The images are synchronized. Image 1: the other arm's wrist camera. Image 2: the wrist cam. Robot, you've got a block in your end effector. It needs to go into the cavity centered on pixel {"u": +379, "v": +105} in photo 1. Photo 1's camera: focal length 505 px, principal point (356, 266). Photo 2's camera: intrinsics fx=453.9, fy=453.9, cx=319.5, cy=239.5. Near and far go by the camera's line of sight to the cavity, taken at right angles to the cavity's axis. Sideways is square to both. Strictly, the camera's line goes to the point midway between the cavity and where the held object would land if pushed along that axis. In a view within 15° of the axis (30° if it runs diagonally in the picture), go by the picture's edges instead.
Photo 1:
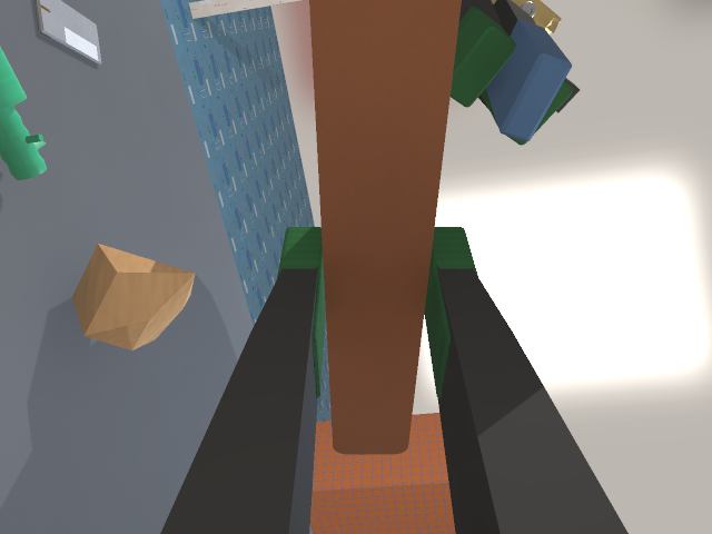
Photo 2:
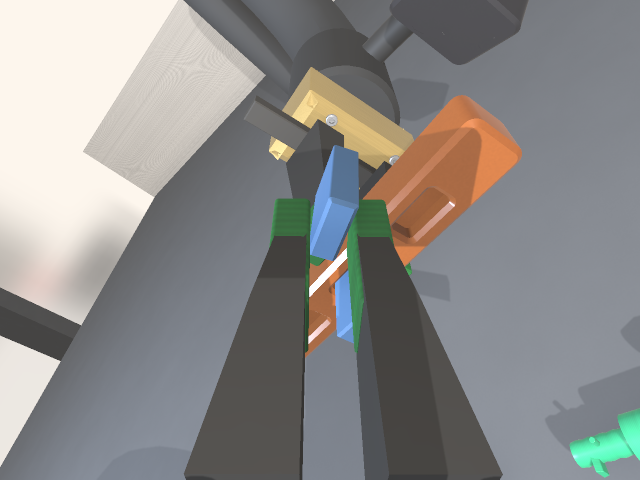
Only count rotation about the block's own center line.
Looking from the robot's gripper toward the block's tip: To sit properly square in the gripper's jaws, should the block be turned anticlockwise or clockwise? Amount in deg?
Anticlockwise, 16 degrees

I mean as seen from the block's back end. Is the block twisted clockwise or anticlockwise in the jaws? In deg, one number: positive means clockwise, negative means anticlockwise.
16

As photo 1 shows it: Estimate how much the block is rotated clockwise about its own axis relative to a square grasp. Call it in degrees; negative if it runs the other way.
-16

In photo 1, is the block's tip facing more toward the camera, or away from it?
Toward

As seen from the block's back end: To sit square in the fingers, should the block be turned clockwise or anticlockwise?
Anticlockwise
